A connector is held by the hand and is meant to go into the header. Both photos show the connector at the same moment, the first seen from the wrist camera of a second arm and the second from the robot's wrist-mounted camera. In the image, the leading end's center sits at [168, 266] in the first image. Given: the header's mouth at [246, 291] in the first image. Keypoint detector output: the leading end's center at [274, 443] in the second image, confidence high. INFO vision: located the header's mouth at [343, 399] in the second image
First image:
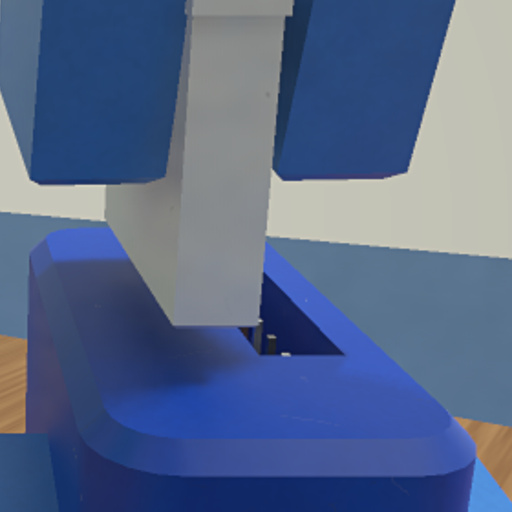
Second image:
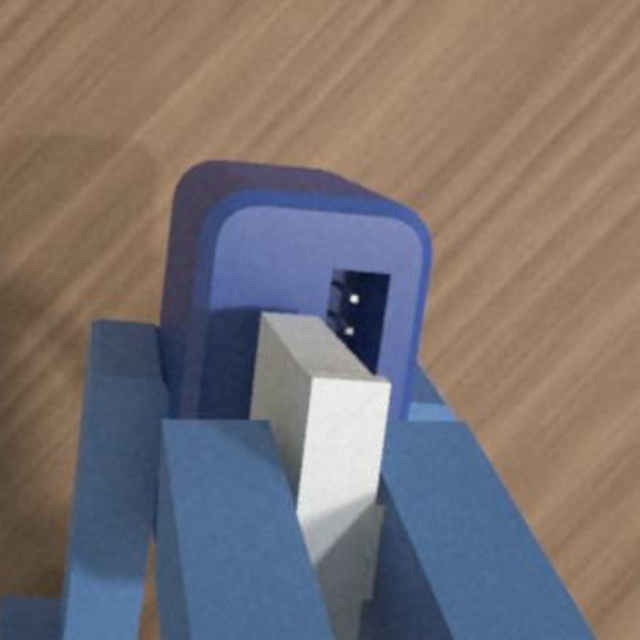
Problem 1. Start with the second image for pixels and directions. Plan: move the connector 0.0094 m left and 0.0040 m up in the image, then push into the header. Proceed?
Not yet. That move goes the wrong way. Move the connector 0.0094 m right and 0.0040 m up in the image. Then push it straight in.
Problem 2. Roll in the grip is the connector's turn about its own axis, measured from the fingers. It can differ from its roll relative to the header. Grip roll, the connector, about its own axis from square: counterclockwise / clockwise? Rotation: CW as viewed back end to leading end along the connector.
clockwise
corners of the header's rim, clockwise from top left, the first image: [174, 244], [237, 244], [346, 356], [259, 356]
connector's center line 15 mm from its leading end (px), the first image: [178, 106]
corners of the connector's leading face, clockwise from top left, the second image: [261, 311], [317, 315], [287, 568], [233, 565]
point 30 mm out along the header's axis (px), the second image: [430, 510]
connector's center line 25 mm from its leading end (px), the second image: [327, 545]
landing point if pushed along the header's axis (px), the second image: [267, 429]
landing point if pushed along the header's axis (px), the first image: [166, 308]
